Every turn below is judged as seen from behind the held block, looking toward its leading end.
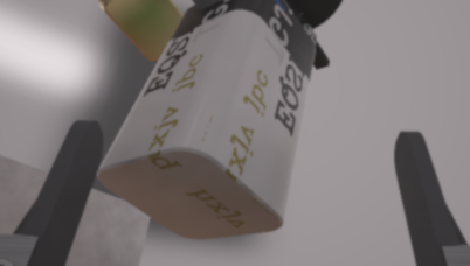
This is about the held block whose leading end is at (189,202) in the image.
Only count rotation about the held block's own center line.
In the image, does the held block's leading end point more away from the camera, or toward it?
Toward
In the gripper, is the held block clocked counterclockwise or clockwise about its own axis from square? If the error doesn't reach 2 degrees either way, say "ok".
Clockwise
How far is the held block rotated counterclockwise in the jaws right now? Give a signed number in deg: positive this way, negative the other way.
-3
